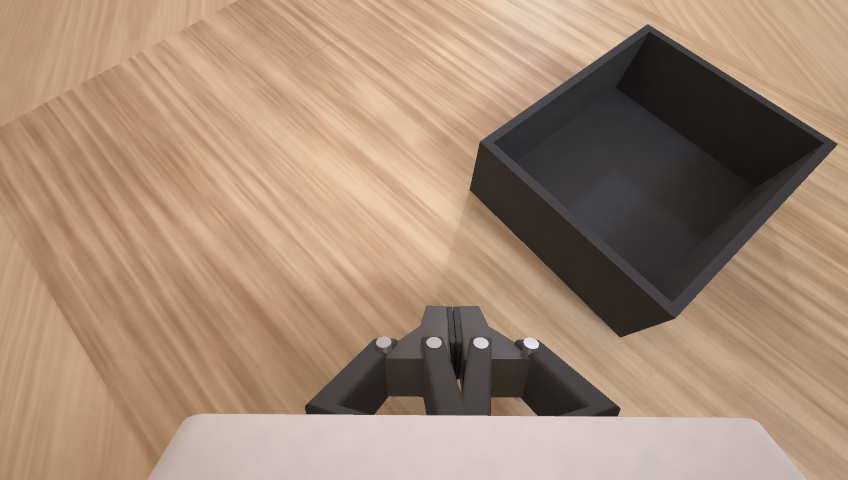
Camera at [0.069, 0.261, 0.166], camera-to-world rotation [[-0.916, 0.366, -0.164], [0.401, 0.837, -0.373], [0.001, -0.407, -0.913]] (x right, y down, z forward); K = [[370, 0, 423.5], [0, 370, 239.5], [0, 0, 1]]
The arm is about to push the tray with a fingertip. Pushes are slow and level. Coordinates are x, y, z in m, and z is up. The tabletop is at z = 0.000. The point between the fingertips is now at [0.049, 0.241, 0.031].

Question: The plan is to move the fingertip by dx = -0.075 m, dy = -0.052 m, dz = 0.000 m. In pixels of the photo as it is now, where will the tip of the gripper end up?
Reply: [552, 150]

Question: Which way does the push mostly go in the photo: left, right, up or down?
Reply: up

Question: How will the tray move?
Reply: It slides, and turns clockwise by about 5° (seen from above).
